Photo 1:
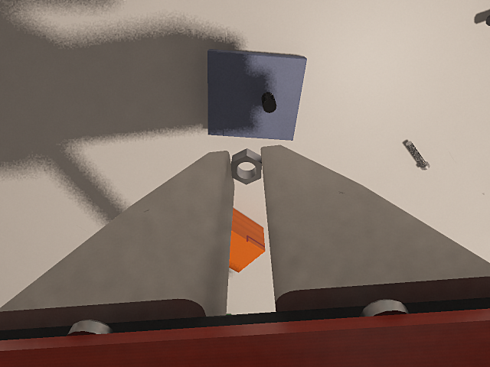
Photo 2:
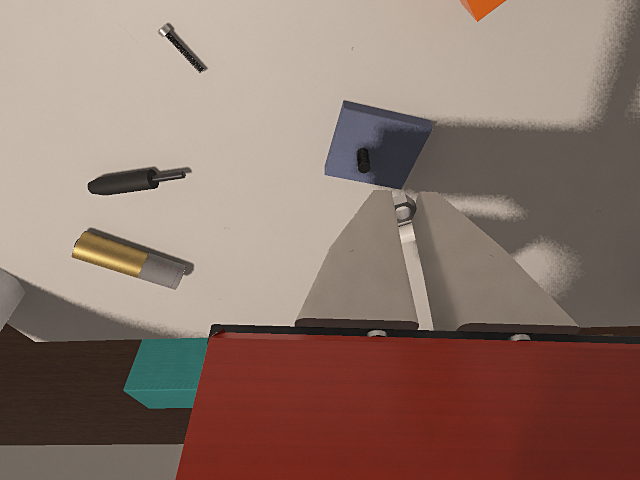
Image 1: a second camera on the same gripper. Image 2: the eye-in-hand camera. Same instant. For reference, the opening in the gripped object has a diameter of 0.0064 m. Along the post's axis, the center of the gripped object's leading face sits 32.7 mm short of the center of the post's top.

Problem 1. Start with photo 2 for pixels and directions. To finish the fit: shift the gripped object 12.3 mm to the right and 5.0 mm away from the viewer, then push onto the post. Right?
No. That move goes the wrong way. Tilt the gripped object's tail end 2.5° to the left and 2.3° away from the viewer, pivoting on its leading end. Move the gripped object 12.3 mm to the left and 5.0 mm away from the viewer. Then push it straight on.
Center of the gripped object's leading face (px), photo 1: [246, 162]
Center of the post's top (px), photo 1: [269, 106]
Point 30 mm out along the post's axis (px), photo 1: [276, 133]
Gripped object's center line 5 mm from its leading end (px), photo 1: [246, 170]
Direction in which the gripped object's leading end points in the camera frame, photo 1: [0.03, -0.57, 0.82]
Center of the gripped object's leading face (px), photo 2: [399, 204]
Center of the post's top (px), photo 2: [364, 168]
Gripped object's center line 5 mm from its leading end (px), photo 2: [402, 212]
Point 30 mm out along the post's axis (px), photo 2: [369, 213]
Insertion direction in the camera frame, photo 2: [0.01, -0.74, 0.67]
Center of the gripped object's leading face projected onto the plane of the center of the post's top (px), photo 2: [389, 154]
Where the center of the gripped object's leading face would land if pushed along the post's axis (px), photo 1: [247, 127]

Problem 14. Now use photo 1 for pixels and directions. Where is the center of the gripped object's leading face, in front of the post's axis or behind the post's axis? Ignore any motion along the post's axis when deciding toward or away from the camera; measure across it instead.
Behind

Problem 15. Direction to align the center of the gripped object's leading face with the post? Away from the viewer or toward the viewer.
Toward
